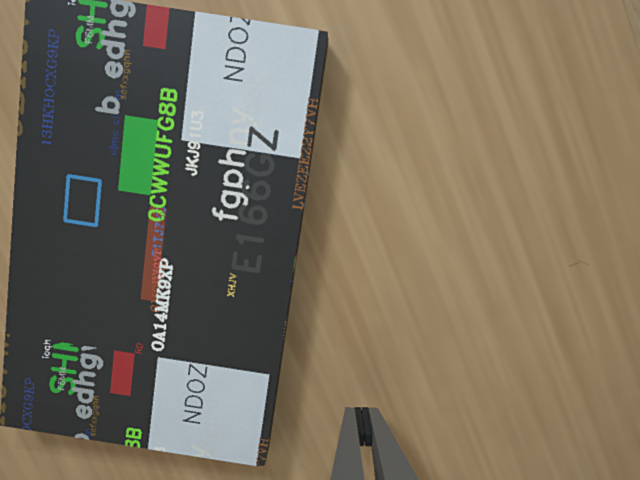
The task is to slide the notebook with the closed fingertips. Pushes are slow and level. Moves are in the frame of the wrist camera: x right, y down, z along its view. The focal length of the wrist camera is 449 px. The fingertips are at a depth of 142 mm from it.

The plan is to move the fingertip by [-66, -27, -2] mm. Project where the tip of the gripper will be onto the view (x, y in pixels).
[149, 328]

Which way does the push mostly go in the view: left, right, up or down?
left

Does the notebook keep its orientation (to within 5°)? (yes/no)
no

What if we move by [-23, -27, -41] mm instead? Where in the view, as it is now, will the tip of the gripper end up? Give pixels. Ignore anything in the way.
[276, 362]
